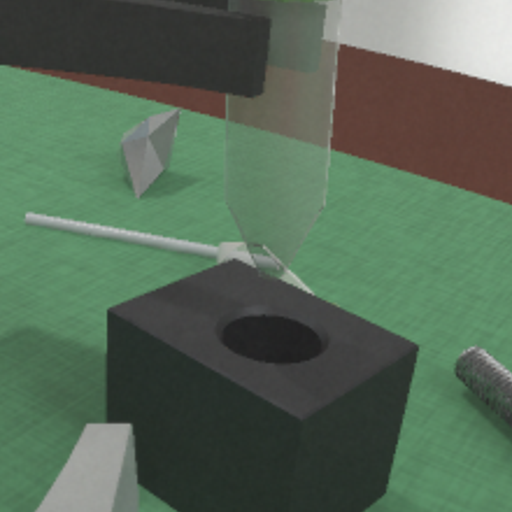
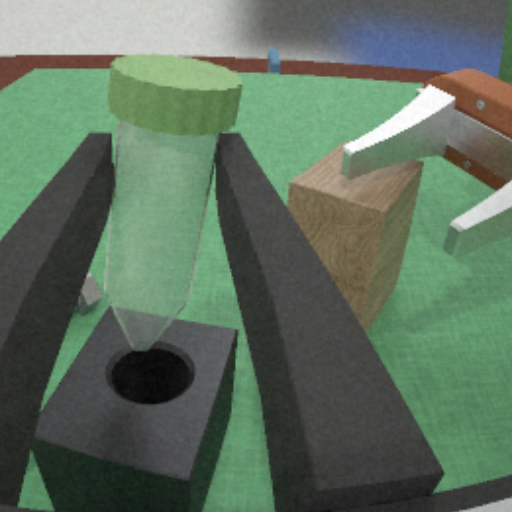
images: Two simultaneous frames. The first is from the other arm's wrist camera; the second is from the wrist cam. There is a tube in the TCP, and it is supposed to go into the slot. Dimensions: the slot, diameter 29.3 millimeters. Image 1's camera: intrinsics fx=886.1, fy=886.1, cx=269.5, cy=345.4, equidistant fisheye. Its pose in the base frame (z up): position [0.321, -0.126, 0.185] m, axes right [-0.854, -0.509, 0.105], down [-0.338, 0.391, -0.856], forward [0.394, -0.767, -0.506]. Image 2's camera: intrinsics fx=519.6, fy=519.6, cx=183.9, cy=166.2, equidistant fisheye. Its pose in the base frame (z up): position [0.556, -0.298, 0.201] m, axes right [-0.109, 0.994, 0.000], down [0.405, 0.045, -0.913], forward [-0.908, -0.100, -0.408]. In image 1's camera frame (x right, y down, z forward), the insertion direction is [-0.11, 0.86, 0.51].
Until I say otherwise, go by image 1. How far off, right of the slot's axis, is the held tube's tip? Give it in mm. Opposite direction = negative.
-2

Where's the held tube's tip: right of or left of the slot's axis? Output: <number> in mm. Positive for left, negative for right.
+2

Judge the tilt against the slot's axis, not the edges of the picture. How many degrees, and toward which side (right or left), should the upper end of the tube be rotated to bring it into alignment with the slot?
3° to the right

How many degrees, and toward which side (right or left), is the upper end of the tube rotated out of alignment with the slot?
3° to the left

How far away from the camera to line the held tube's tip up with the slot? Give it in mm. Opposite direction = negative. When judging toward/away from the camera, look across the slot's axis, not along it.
-4

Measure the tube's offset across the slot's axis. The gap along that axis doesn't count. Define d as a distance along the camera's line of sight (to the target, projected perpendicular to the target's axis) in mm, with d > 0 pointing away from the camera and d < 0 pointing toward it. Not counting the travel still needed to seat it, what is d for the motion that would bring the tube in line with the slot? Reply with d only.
-4

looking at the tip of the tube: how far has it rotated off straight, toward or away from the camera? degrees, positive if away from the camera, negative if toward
+7°

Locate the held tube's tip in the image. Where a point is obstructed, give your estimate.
(271, 273)

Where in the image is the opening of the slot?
(272, 333)

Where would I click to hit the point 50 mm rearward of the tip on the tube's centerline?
(279, 110)

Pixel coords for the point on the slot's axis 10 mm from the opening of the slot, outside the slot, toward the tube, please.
(276, 302)

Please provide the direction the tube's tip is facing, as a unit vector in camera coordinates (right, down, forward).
[-0.04, 0.79, 0.61]

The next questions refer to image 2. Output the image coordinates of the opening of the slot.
(150, 371)

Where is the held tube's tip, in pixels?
(140, 344)

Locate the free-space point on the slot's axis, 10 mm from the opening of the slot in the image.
(149, 352)

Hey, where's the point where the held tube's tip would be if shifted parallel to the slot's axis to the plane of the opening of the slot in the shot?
(142, 377)

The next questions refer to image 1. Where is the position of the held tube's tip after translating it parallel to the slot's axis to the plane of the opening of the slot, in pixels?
(265, 326)
